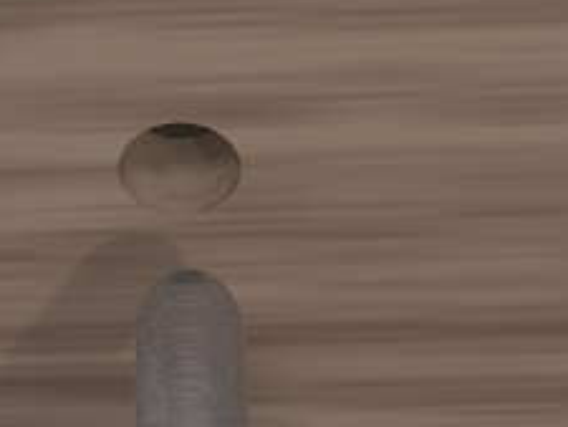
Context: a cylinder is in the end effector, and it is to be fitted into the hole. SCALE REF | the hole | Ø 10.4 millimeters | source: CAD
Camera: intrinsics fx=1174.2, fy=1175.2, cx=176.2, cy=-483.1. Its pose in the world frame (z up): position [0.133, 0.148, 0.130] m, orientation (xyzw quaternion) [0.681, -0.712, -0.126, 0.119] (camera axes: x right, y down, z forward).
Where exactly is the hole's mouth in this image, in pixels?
(179, 169)
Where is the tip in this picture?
(187, 278)
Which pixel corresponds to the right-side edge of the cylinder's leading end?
(211, 277)
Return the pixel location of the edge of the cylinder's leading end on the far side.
(187, 293)
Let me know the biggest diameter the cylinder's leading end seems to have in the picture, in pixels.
48
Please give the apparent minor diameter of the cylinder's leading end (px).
29
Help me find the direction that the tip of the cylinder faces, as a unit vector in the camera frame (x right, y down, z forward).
[-0.03, -0.43, 0.90]
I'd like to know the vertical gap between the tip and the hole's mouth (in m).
0.0059
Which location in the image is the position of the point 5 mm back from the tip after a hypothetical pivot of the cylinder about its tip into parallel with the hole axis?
(187, 340)
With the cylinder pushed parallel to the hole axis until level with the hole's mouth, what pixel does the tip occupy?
(187, 212)
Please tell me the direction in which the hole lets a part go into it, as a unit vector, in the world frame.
[0.00, 0.00, -1.00]
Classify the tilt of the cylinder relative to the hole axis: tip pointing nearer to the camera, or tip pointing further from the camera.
nearer
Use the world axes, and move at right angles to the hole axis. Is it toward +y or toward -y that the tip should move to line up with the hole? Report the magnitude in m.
0.0004 m +y
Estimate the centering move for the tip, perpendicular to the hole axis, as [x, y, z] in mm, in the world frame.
[4.8, 0.4, 0.0]
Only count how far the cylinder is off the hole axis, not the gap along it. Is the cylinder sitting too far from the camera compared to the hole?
Yes
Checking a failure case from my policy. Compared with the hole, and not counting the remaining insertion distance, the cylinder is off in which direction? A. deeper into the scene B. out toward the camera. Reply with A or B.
A
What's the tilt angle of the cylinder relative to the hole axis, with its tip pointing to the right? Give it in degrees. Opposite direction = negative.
-2
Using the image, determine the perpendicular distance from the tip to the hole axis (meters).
0.0049
